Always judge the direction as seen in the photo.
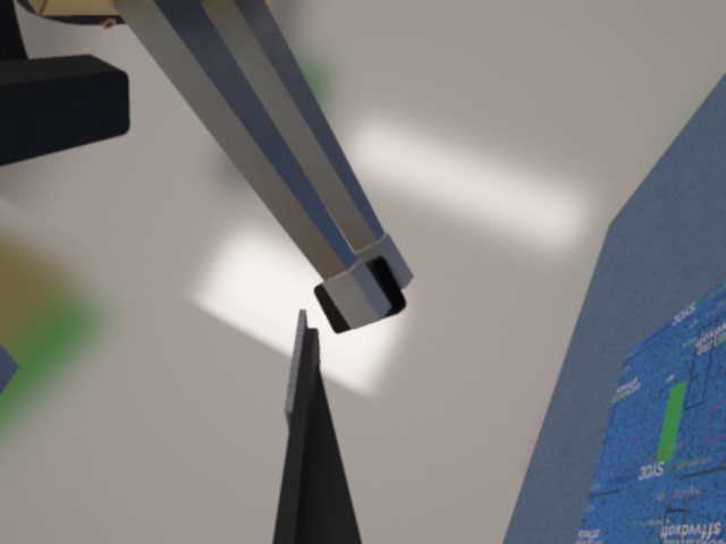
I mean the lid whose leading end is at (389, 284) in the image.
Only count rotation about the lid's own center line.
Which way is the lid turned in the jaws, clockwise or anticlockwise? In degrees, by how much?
Clockwise, 9°
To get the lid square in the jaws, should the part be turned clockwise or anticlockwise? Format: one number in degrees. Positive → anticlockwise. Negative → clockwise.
9
